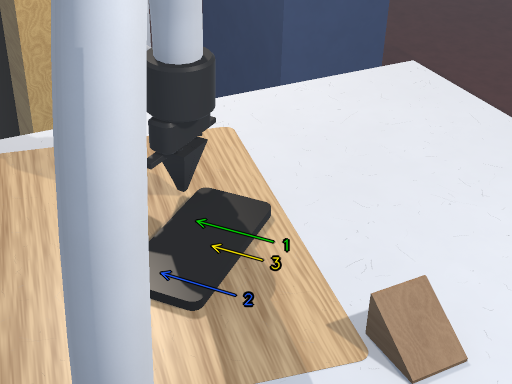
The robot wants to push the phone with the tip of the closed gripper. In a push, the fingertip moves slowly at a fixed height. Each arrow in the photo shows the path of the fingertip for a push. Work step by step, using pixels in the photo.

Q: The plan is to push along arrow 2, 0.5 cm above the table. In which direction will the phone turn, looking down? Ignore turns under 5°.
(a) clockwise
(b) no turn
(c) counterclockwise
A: Center of mass: [200, 242]
Path: [235, 295] to [161, 273]
Looking along the push, its line passes 5.2 cm left of the center of mass.
Pushing on the left turns it clockwise.
Answer: a
